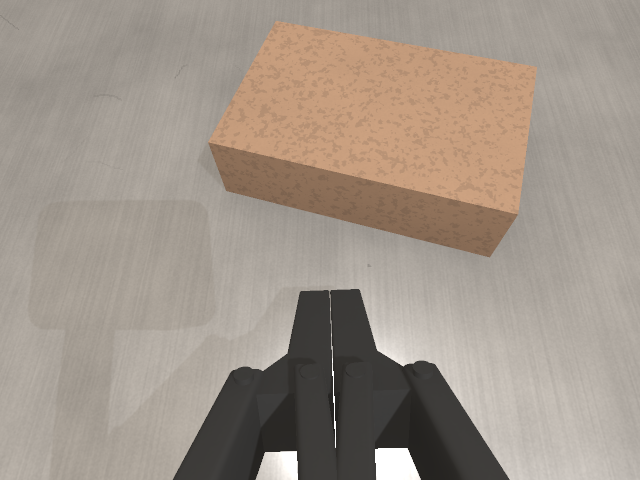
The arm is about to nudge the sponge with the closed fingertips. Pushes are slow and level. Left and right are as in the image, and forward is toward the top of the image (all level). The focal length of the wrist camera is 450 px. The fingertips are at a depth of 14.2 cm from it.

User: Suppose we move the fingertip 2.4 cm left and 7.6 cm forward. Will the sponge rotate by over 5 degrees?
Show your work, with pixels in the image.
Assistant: The push goes from (330, 314) to (269, 132).
In the image, it goes mostly up.
The center of mass is at (375, 131). Projected to the push's height, it's at (375, 137).
The push's line passes left of the center of mass.
Pushing up, left of the center of mass, turns it clockwise.
Answer: Yes
